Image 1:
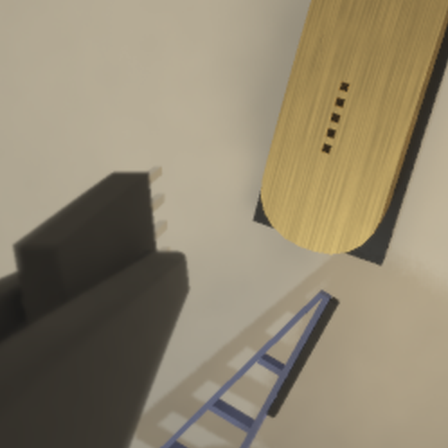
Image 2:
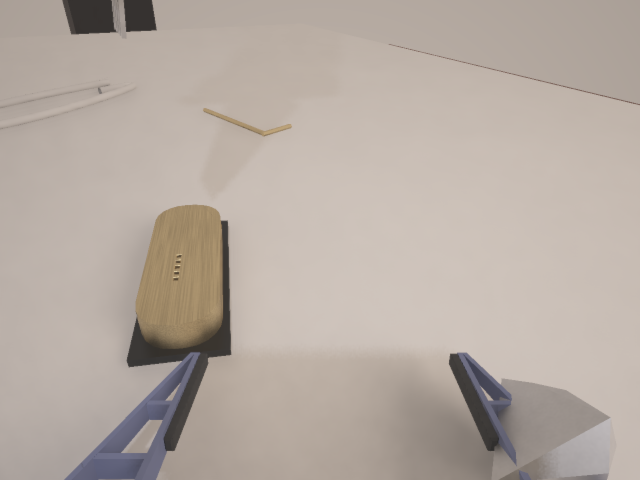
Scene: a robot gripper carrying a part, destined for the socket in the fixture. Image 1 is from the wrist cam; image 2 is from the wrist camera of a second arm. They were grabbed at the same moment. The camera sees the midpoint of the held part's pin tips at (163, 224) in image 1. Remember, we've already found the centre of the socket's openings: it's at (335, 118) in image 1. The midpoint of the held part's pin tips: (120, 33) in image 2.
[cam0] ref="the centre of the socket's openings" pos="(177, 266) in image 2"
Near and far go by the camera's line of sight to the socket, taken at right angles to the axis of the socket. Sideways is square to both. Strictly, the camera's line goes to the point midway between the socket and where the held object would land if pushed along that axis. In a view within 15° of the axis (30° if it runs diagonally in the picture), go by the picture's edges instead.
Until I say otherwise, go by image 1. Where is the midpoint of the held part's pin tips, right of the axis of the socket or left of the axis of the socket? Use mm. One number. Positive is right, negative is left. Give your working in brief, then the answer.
Tip at (163, 224), socket at (335, 118)
Gap along the axis ≈ 79.2 mm
Pushed straight in, it lands at (320, 115)
Its miss has a component of 14.8 px left
Scale that way ≈ 4.57 px/mm
Offset = 14.8 / 4.57 = 3.2 mm
Answer: -3.2

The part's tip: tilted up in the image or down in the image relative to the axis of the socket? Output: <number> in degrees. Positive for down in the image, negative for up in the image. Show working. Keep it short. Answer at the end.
Tip at (163, 224)
10 mm back along its center line: (137, 251)
If it were straight, that would be at (128, 249)
The difference has a component of 1.1 px down in the image
At about 8.27 px/mm, that's 1.1 / 8.27 = 0.1 mm
Its rear end leans asin(0.1 / 10) = 1° that way, so its tip points up in the image
Answer: -1

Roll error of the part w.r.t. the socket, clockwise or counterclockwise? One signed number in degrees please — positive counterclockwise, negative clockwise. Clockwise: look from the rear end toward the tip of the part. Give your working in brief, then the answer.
Across its tip, its midline runs from (157, 166) to (169, 280)
Matched to the socket, that would run from (175, 168) to (152, 277)
So it's rolled about 18° counterclockwise
Answer: 18

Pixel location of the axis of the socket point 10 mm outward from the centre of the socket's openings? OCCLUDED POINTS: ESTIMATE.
(323, 126)

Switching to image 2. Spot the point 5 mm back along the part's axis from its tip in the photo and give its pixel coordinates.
(118, 12)

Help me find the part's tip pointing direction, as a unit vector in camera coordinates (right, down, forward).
[-0.15, 0.84, 0.51]

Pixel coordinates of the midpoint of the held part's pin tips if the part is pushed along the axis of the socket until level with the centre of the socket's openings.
(168, 268)

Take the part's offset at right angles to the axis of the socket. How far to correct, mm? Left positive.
-3.3 mm

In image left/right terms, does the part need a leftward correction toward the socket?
No
